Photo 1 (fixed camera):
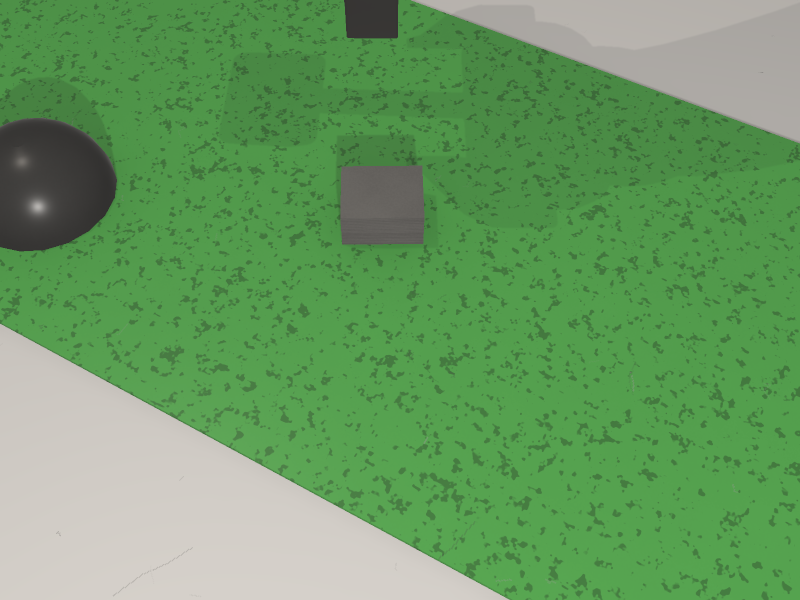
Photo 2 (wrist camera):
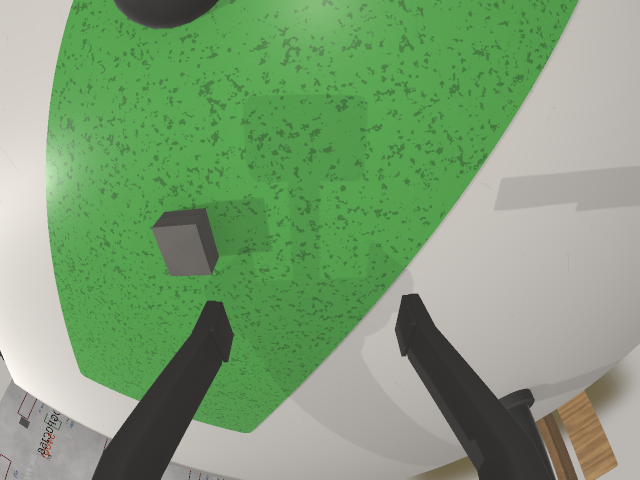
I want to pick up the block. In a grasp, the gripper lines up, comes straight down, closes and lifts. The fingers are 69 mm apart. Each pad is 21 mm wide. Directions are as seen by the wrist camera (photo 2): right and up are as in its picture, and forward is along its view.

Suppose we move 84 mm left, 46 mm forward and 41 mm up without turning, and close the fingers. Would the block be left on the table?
No

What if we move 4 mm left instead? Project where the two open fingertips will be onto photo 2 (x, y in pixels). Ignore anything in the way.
(218, 318) and (387, 313)

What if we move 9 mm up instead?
(227, 297) and (398, 291)

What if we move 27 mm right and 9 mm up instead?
(292, 299) and (457, 289)

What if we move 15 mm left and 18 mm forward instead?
(209, 307) and (355, 304)
